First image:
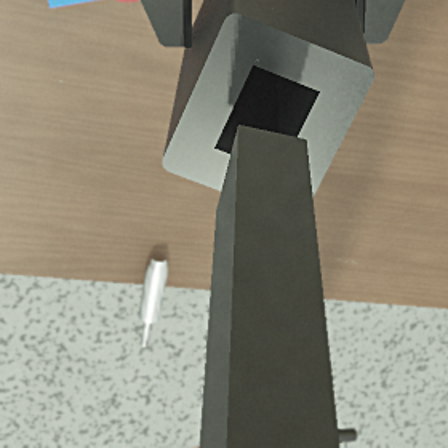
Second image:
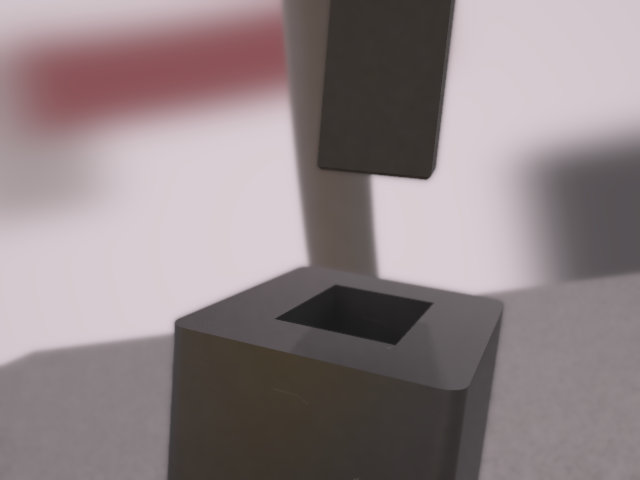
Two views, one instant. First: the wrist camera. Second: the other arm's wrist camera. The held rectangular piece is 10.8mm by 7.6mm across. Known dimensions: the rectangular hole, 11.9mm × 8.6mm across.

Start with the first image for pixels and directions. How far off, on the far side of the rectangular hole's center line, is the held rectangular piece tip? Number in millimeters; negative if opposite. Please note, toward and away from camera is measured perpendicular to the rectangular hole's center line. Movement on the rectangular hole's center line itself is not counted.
+1.6
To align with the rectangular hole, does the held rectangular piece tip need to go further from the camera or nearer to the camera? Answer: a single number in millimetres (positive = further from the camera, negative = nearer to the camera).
-1.6
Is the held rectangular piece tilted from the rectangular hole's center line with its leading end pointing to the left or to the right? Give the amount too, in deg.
0°
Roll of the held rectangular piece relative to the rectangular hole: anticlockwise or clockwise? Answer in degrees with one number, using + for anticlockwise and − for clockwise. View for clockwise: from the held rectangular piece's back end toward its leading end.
+10
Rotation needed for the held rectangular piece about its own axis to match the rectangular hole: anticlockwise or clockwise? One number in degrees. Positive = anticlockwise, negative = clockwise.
-10
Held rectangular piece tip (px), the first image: [260, 174]
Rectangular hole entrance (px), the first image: [266, 120]
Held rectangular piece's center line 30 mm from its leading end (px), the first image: [262, 349]
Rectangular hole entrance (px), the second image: [360, 310]
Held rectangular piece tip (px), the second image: [382, 170]
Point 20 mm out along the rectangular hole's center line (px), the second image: [389, 31]
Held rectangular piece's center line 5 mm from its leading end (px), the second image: [388, 101]
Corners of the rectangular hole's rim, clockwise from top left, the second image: [274, 319], [335, 284], [434, 302], [395, 345]
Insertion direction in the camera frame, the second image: [-0.09, 0.98, 0.17]
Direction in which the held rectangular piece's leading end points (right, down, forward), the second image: [-0.08, 0.98, 0.18]
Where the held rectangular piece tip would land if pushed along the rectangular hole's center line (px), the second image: [367, 304]
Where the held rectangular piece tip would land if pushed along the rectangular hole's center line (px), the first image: [260, 132]
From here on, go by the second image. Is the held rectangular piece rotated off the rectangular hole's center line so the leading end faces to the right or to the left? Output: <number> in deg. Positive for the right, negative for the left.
0
